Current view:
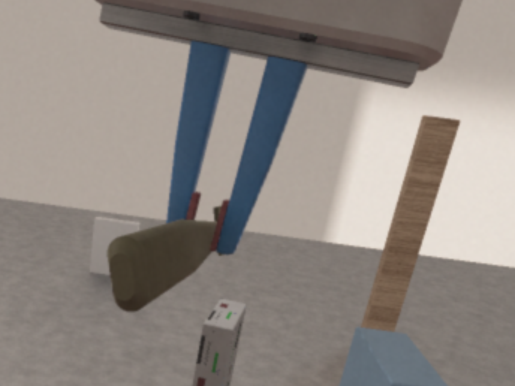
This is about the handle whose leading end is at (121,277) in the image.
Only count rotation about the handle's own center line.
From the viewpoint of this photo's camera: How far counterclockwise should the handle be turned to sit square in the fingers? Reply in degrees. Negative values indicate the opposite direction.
-22
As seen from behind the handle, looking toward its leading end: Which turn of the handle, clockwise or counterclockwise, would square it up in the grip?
Counterclockwise
